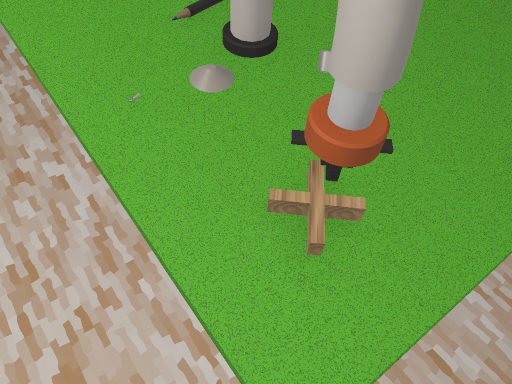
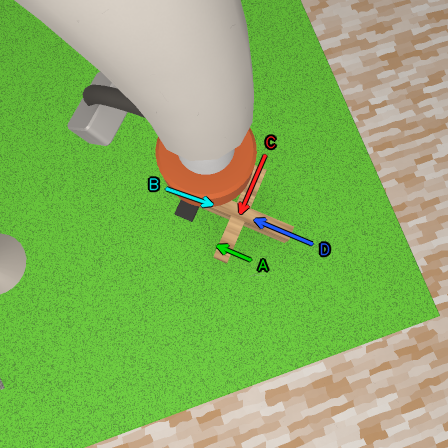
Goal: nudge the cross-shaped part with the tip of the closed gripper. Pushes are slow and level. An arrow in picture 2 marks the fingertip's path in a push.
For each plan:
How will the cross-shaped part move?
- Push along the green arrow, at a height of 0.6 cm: It slides, and turns clockwise by about 25° (seen from above).
